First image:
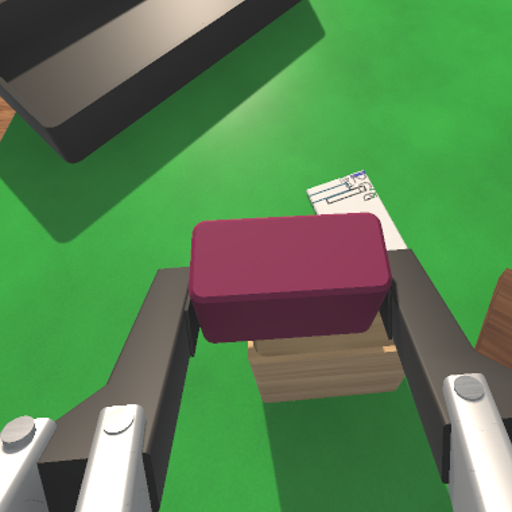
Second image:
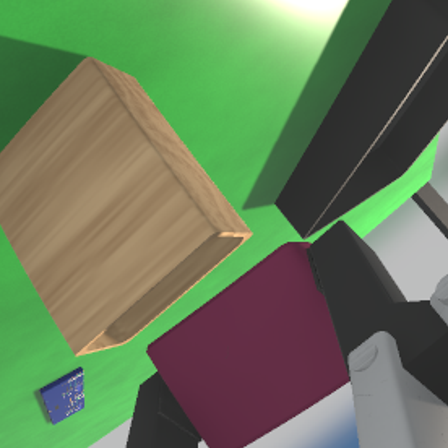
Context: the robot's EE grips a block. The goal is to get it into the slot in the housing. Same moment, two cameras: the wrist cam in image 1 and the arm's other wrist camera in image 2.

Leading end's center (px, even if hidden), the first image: (286, 301)
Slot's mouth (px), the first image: (332, 311)
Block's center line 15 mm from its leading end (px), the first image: (288, 279)
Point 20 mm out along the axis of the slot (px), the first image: (336, 283)
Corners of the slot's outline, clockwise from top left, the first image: (251, 281), (404, 268), (421, 343), (253, 358)
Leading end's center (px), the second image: (226, 295)
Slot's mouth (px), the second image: (164, 296)
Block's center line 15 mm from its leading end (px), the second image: (264, 351)
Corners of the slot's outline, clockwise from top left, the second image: (79, 353), (212, 236), (248, 236), (126, 341)
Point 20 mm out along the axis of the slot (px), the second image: (214, 366)
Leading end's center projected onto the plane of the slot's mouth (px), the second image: (202, 263)
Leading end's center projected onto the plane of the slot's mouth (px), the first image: (287, 313)
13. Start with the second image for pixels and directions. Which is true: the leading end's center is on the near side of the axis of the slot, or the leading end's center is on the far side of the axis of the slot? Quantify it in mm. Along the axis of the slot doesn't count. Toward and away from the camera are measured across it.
Near side, 4.7 mm
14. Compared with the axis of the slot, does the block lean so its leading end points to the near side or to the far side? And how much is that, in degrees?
Near side, 1°
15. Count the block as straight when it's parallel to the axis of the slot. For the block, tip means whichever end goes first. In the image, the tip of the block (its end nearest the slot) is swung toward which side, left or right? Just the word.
right
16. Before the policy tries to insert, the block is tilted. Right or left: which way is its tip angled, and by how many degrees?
Right, 3 degrees
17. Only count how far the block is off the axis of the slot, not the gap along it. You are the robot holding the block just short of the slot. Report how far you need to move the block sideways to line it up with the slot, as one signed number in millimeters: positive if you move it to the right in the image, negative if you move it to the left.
-11.5 mm
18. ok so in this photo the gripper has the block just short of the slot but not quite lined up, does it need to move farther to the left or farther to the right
farther to the left
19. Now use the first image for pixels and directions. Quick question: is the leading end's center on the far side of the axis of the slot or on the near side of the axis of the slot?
Near side
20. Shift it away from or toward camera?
Away
